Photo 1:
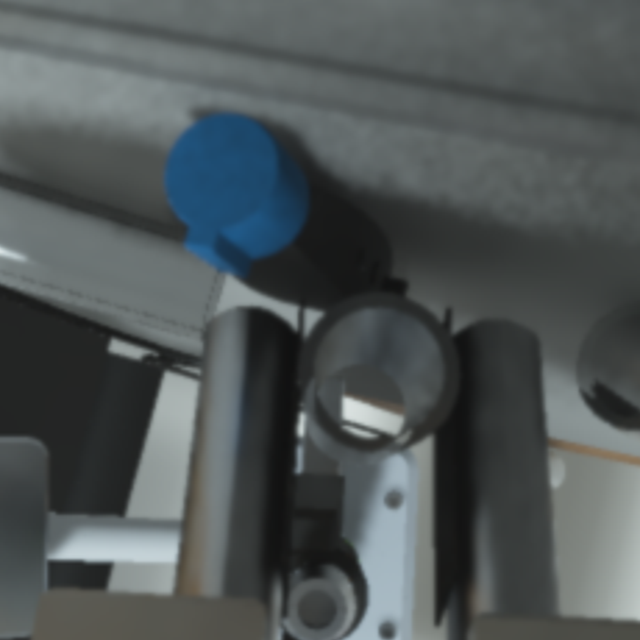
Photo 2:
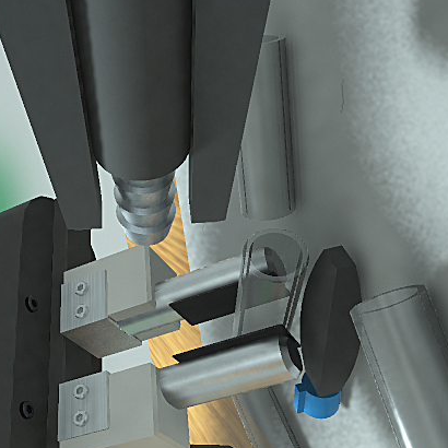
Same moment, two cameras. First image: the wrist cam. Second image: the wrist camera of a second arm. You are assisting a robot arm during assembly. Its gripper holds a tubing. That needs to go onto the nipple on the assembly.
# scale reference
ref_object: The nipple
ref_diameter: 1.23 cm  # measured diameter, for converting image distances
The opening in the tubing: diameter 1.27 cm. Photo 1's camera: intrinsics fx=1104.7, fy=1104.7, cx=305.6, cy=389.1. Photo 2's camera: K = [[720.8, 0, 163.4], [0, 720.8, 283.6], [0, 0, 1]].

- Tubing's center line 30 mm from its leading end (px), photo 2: (263, 316)
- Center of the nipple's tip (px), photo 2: (147, 227)
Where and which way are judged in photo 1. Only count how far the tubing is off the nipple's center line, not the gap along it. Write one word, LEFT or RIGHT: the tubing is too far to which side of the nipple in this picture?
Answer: RIGHT
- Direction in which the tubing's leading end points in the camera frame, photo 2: [-0.02, -0.53, -0.85]
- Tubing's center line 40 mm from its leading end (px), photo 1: (374, 380)
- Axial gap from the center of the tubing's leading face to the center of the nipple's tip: 0.020 m
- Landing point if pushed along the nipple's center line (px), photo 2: (285, 201)
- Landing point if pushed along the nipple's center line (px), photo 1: (356, 418)
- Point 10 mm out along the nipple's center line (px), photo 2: (149, 254)
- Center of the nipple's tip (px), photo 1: (316, 609)
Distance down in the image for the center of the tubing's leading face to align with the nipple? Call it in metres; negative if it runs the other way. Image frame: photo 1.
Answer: +0.030
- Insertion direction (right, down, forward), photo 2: [-0.02, -0.54, -0.84]
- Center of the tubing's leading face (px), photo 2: (275, 254)
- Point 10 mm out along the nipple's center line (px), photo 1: (315, 616)
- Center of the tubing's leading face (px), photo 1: (359, 409)
